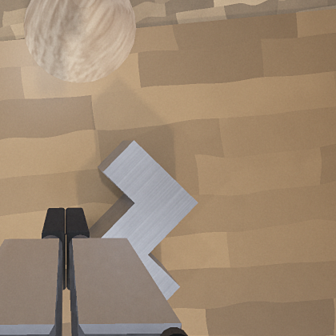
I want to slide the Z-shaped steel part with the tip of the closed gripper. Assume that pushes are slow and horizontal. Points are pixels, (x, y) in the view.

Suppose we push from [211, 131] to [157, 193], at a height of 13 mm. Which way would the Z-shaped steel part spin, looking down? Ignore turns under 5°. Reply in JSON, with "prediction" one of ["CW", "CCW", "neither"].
{"prediction": "neither"}
